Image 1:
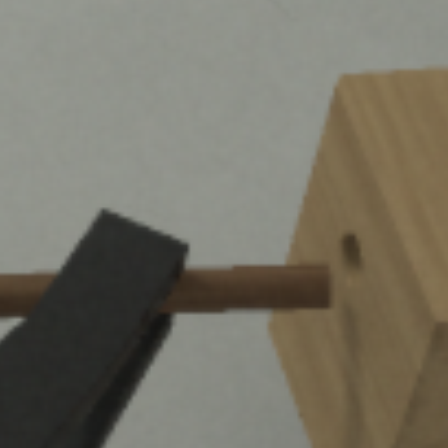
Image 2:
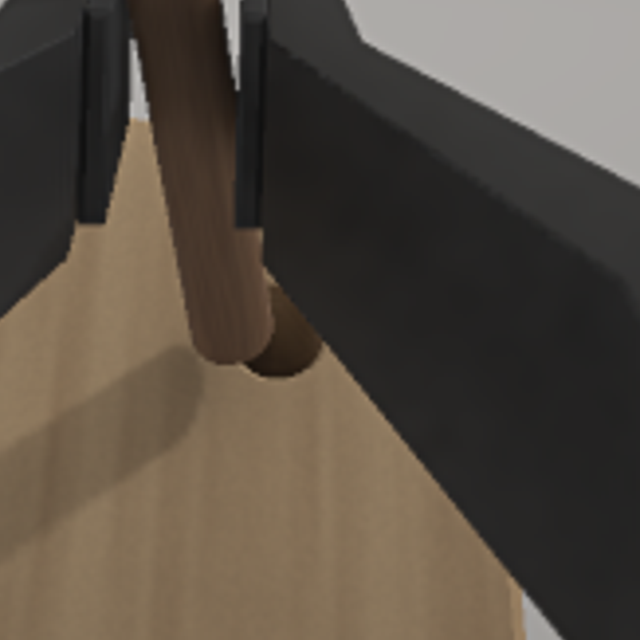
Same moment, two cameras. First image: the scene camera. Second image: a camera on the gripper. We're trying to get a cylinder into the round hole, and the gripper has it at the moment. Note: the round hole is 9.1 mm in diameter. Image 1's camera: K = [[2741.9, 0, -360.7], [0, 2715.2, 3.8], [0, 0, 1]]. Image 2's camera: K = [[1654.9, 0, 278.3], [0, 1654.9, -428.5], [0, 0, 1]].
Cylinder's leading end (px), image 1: (329, 286)
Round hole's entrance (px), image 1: (351, 259)
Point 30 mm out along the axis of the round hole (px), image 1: (178, 273)
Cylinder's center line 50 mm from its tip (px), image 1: (33, 295)
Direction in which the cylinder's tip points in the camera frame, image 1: [0.99, -0.05, -0.15]
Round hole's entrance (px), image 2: (276, 329)
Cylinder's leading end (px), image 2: (231, 328)
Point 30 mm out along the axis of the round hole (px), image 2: (294, 153)
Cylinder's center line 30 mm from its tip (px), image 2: (190, 92)
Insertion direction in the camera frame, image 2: [-0.05, 0.78, 0.62]
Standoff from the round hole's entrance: 0.0034 m
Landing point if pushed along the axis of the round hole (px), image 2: (230, 346)
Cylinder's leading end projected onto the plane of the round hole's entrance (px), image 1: (349, 284)

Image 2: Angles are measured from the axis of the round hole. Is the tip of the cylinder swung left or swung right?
It's swung right.

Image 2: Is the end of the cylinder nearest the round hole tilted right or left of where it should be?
right

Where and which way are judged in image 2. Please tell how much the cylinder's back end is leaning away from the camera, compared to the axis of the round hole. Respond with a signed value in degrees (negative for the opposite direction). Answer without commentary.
11

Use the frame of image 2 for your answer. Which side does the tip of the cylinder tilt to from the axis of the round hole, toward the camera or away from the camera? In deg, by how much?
Toward, 11°

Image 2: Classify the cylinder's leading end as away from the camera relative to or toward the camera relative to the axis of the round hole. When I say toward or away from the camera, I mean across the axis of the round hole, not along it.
Toward

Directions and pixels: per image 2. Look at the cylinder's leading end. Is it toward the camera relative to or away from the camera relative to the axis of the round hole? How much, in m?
Toward, 0.0021 m

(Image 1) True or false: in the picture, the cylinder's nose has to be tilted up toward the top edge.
True

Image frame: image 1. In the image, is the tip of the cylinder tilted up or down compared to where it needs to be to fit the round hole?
down
